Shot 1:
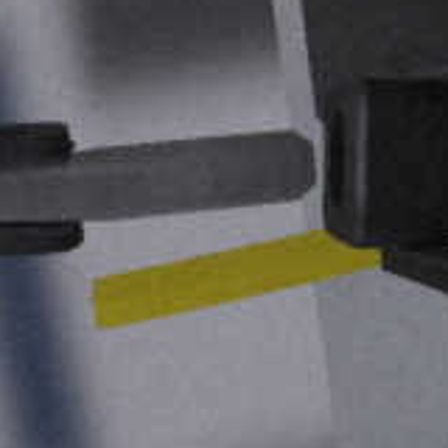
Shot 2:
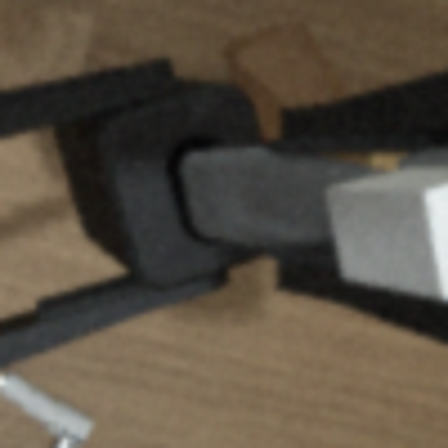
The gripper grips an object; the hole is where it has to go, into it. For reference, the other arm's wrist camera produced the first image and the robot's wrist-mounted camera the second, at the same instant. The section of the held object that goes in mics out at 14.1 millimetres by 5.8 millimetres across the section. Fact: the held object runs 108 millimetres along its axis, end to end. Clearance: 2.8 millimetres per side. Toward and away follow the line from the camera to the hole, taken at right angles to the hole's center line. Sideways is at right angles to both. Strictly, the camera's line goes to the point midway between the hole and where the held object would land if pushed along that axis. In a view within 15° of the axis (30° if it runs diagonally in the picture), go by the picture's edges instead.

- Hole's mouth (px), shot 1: [337, 158]
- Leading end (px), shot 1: [313, 163]
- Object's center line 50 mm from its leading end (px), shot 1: [54, 189]
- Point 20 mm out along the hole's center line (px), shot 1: [237, 157]
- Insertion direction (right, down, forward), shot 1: [0.97, 0.02, 0.23]
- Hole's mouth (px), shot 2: [204, 189]
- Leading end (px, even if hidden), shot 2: [197, 193]
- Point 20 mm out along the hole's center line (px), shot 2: [242, 206]
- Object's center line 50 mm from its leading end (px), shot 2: [306, 200]
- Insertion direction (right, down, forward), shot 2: [-0.26, -0.13, 0.96]
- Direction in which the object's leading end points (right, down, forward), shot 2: [-0.24, -0.02, 0.97]
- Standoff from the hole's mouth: 0.0054 m
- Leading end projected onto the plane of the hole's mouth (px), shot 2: [188, 189]
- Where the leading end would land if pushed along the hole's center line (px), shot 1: [340, 163]

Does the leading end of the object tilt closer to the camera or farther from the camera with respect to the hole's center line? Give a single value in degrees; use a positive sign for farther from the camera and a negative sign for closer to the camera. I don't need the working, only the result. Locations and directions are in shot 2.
4

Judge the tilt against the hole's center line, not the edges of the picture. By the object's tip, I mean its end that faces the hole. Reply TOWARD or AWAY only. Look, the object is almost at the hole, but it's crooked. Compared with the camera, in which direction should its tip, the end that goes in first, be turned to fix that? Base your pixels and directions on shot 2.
TOWARD

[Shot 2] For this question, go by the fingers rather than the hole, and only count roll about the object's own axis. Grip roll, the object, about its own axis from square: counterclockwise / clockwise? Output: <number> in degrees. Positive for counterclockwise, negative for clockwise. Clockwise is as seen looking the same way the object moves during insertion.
14

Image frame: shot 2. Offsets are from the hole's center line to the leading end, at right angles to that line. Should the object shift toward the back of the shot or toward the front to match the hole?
Toward the back

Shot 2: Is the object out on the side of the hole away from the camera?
No

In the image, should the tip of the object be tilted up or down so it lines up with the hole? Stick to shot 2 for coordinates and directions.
up

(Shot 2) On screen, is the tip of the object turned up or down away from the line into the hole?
down
